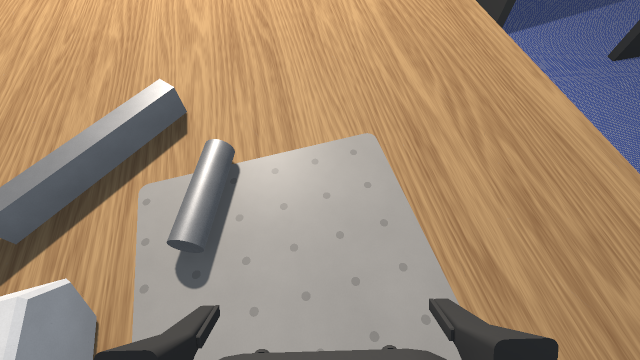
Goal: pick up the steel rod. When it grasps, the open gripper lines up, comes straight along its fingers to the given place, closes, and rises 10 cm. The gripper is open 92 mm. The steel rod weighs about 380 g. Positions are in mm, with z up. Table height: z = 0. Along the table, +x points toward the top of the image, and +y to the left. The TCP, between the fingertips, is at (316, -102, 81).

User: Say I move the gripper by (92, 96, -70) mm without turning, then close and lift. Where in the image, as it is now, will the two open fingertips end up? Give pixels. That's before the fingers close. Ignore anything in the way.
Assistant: (146, 202) and (261, 198)

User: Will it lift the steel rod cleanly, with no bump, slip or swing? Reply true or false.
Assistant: true
